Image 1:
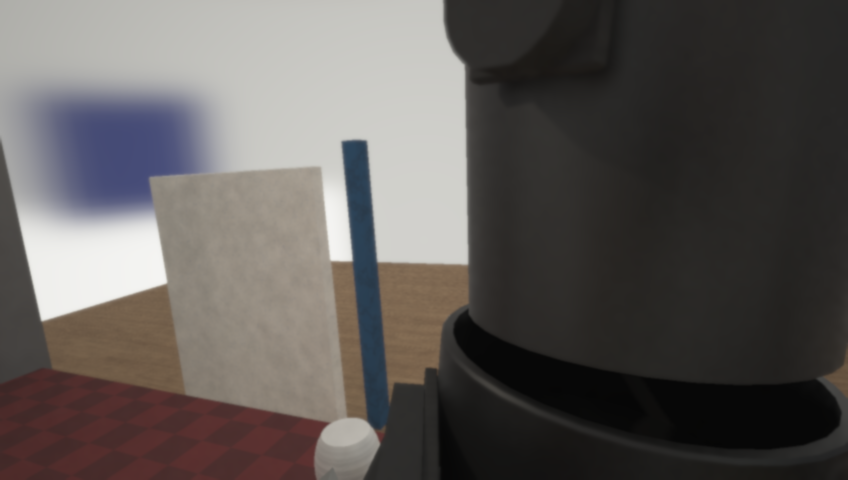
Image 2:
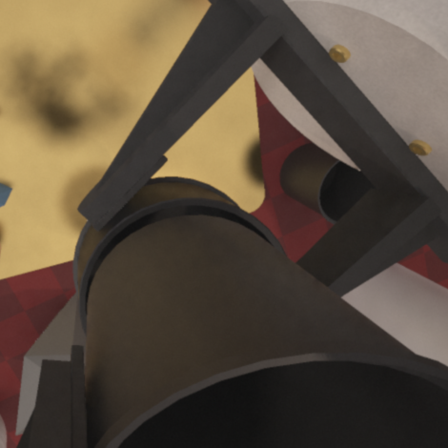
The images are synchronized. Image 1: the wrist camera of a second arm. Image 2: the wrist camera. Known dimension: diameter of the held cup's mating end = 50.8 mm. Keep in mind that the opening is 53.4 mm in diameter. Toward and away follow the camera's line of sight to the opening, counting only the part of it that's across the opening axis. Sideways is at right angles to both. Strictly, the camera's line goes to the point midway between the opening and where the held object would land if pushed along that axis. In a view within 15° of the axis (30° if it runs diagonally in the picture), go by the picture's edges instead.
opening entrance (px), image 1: (617, 344)
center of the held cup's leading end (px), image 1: (627, 316)
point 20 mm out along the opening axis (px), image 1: (636, 222)
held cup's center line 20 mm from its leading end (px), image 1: (636, 191)
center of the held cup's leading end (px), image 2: (186, 308)
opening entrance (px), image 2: (185, 302)
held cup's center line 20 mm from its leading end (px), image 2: (209, 358)
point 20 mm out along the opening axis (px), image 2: (208, 342)
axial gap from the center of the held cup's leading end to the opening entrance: 5 mm
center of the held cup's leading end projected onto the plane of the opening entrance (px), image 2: (181, 300)
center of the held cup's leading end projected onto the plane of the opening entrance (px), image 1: (623, 344)
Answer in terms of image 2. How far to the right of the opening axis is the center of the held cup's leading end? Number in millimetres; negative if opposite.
-1
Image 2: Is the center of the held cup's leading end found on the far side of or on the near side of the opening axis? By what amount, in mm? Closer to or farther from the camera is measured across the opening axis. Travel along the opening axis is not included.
1 mm to the near side
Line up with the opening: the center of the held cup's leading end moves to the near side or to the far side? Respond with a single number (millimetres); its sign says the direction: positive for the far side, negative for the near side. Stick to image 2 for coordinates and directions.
+1
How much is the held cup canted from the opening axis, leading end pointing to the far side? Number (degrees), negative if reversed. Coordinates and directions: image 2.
-3.9
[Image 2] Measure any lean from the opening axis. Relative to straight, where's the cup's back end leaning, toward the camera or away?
It's leaning away from the camera.
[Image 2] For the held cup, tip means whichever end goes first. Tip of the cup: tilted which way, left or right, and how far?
2.7° to the right
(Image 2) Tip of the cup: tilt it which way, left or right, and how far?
2.7° to the left
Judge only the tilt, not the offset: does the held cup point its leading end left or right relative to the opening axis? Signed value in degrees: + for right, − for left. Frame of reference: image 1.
+4.3
